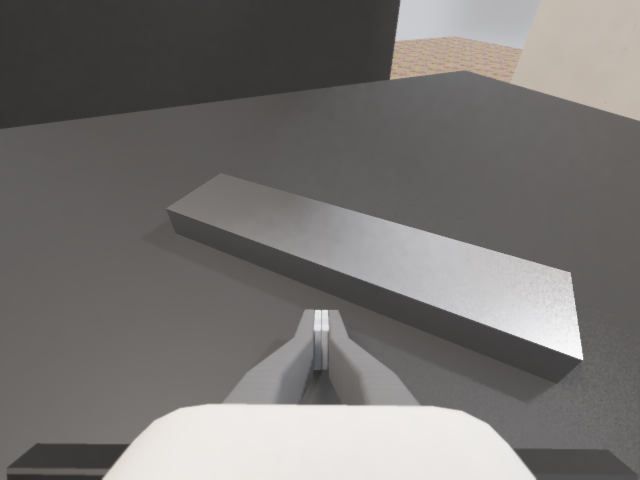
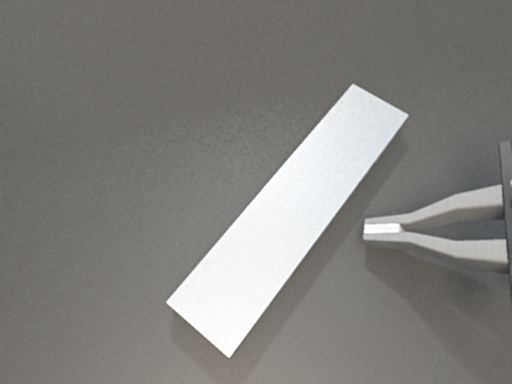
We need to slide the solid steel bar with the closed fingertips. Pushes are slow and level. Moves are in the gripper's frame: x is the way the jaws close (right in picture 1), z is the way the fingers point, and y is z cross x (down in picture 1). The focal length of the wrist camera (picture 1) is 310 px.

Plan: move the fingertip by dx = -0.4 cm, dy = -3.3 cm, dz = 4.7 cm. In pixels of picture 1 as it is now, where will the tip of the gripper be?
[315, 234]

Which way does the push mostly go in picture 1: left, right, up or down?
up

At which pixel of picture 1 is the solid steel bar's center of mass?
[343, 249]

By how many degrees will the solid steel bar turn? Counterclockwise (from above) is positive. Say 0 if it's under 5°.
-13
